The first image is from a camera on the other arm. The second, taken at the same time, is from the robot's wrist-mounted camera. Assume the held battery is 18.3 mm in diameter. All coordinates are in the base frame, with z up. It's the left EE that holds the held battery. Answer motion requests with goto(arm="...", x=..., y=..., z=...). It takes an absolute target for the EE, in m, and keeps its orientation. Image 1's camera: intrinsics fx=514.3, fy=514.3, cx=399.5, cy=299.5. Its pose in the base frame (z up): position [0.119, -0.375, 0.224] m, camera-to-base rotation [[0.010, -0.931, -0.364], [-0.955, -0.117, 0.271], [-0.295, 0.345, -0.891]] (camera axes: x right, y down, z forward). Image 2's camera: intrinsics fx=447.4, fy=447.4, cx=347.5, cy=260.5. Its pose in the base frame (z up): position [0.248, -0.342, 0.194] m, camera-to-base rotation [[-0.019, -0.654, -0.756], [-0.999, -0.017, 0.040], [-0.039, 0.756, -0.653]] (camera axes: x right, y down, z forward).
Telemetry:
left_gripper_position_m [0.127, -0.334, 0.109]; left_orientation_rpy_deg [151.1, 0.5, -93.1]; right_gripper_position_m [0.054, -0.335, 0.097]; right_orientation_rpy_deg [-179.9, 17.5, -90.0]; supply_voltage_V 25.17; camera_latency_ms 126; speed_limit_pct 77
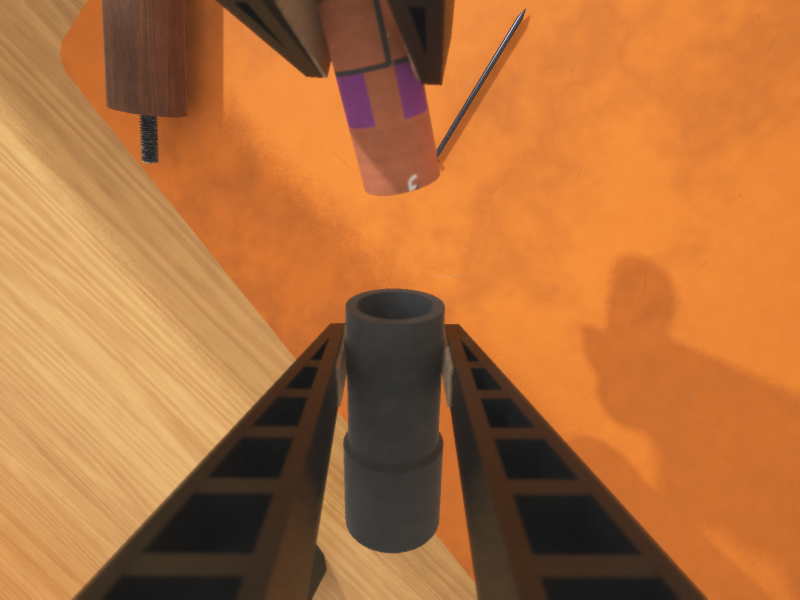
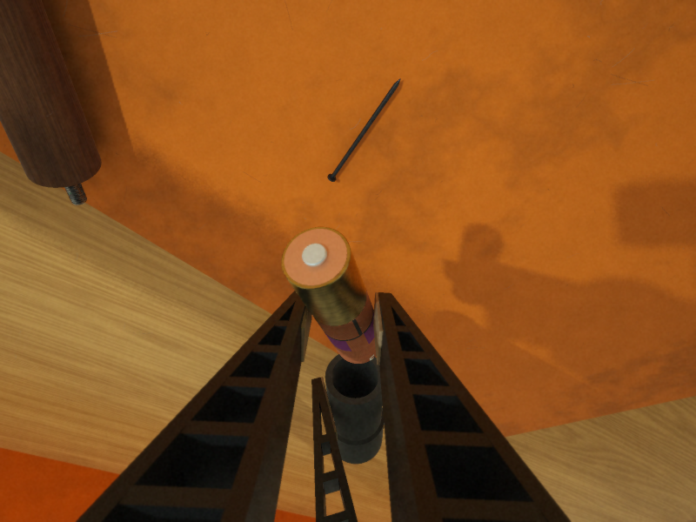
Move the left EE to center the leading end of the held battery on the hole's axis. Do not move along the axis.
goto(arm="left", x=0.127, y=-0.332, z=0.107)
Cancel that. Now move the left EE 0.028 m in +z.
goto(arm="left", x=0.127, y=-0.334, z=0.137)
